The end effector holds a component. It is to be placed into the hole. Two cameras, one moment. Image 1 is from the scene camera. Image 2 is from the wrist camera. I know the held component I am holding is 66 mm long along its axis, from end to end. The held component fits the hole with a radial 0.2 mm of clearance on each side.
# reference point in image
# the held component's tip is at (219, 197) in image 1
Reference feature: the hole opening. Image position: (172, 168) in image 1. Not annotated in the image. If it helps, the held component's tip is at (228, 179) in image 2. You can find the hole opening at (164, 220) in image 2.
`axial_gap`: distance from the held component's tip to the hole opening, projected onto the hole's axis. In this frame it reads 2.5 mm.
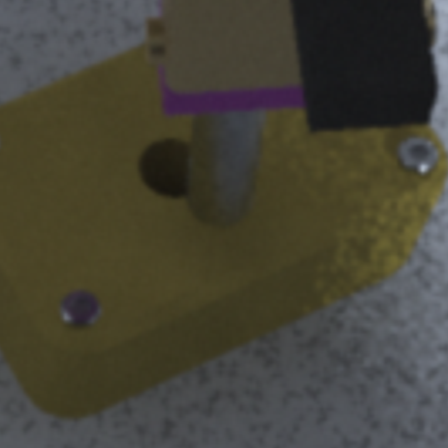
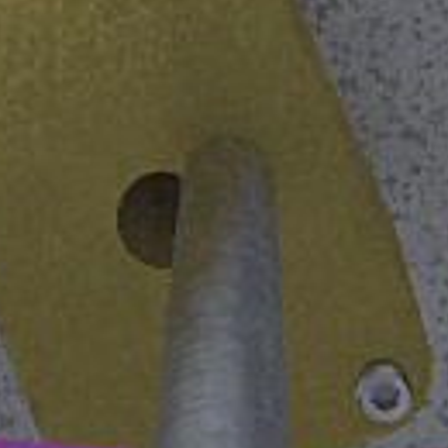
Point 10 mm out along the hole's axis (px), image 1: (182, 129)
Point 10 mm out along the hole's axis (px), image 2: (155, 277)
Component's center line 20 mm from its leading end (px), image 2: (224, 326)
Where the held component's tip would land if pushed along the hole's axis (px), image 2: (228, 167)
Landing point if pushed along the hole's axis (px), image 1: (216, 207)

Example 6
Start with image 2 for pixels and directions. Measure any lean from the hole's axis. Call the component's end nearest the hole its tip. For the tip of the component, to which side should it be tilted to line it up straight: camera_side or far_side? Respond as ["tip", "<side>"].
["tip", "far_side"]

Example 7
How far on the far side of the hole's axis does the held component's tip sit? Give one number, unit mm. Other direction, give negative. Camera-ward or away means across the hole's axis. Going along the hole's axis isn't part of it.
-6

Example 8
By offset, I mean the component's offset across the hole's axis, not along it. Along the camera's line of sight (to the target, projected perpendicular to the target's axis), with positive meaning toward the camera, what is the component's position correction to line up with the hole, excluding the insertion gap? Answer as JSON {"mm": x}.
{"mm": -6}

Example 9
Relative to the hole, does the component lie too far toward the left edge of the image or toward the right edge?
It lies too far toward the right edge.
